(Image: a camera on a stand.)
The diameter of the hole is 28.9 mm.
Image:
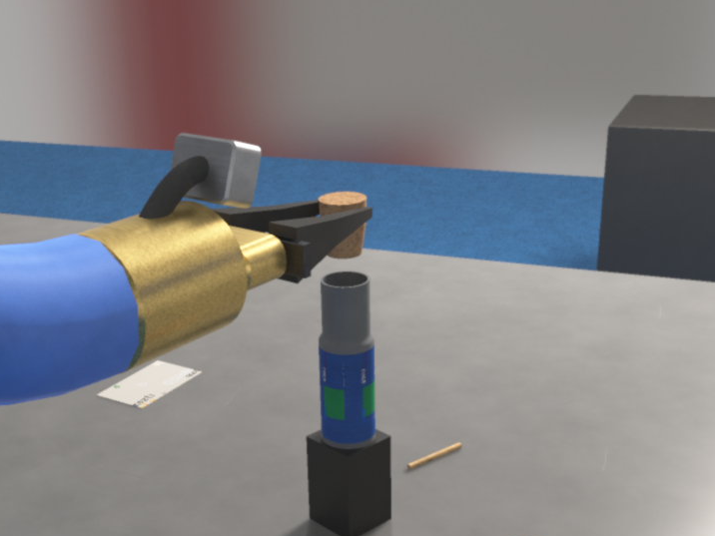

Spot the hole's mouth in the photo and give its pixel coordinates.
(345, 279)

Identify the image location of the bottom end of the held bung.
(344, 253)

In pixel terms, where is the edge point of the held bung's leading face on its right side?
(361, 252)

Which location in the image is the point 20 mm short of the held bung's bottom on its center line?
(343, 222)

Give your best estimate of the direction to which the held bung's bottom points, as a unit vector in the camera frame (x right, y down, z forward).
[0.06, 0.91, 0.41]

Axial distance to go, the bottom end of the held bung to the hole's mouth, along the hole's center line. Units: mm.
17.2 mm

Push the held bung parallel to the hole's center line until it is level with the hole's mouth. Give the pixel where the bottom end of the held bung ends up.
(344, 278)

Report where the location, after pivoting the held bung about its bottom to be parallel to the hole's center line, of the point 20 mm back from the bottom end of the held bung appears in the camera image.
(343, 222)

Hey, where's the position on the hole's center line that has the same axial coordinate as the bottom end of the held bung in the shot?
(344, 253)

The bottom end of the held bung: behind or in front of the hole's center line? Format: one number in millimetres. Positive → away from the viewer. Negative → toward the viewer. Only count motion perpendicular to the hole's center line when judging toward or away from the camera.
0.2

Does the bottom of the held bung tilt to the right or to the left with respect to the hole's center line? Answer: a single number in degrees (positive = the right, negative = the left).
0

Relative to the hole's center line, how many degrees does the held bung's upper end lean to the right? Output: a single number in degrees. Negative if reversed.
0
